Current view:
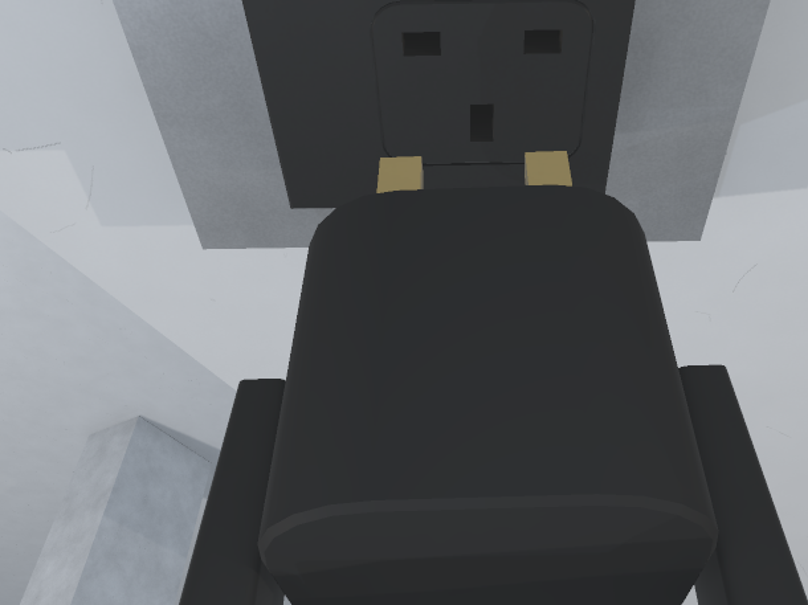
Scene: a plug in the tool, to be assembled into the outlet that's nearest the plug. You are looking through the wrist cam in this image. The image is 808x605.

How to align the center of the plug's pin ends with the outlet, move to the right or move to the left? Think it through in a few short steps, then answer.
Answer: Leading end at [474, 207], outlet at [482, 89]
Gap along the axis ≈ 30.6 mm
Pushed straight in, it lands at [471, 106]
Its miss has a component of 11.2 px to the left
Scale that way ≈ 5.22 px/mm
Offset = 11.2 / 5.22 = 2.1 mm
Final answer: Right
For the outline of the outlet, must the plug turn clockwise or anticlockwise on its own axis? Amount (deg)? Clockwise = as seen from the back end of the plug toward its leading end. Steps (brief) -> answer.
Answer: Across its leading end, its midline runs from [388, 210] to [561, 204]
Matched to the outlet, that would run from [388, 208] to [561, 205]
So it's rolled about 1° anticlockwise
Final answer: 1° clockwise
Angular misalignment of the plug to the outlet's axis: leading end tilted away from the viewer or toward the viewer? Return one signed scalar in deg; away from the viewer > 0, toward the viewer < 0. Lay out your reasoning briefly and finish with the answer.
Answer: Leading end at [474, 207]
50 mm back along its center line: [485, 497]
If it were straight, that would be at [484, 484]
The difference has a component of 14.2 px away from the viewer
At about 4.25 px/mm, that's 14.2 / 4.25 = 3.3 mm
Its back end leans asin(3.3 / 50) = 4° that way, so its leading end points toward the viewer
Final answer: -4
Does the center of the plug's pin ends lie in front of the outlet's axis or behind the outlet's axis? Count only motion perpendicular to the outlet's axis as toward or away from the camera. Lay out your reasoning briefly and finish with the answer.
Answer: Leading end at [474, 207], outlet at [482, 89]
Gap along the axis ≈ 30.6 mm
Pushed straight in, it lands at [471, 106]
Its miss has a component of 16.0 px away from the viewer
Scale that way ≈ 4.58 px/mm
Offset = 16.0 / 4.58 = 3.5 mm
Final answer: Behind
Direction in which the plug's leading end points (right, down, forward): [-0.01, -0.75, 0.66]
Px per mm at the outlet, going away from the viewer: 4.7
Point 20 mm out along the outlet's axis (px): [485, 151]
